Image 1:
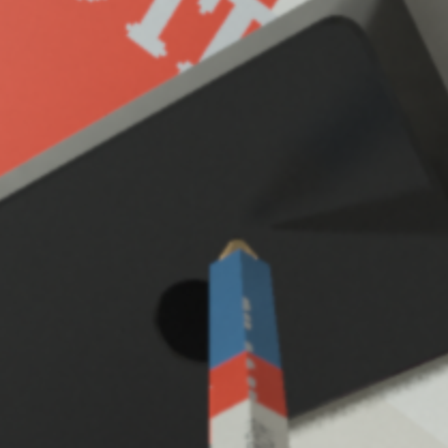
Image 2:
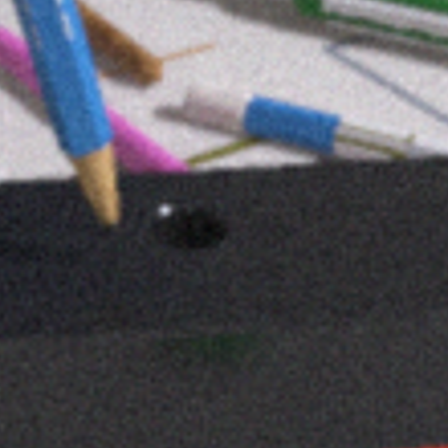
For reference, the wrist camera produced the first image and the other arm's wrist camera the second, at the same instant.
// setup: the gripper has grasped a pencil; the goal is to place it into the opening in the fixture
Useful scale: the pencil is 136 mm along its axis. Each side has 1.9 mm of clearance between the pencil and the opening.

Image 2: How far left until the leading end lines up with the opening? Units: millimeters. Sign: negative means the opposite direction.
-10.6

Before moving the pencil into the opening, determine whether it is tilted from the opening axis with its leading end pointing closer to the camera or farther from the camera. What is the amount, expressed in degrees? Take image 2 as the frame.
1.4 degrees closer

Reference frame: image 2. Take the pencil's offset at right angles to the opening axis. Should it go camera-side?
No.

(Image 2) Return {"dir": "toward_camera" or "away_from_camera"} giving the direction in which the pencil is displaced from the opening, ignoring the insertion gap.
{"dir": "toward_camera"}

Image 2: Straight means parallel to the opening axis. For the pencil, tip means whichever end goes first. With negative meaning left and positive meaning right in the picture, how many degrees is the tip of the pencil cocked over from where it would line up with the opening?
14.7°
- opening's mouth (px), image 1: (198, 322)
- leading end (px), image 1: (236, 239)
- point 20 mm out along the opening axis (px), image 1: (158, 386)
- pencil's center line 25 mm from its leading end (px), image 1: (240, 304)
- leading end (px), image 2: (116, 243)
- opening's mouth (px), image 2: (187, 227)
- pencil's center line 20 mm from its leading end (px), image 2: (80, 124)
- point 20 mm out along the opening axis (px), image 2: (191, 111)
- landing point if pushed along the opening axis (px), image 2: (116, 263)
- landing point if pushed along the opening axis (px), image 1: (243, 229)
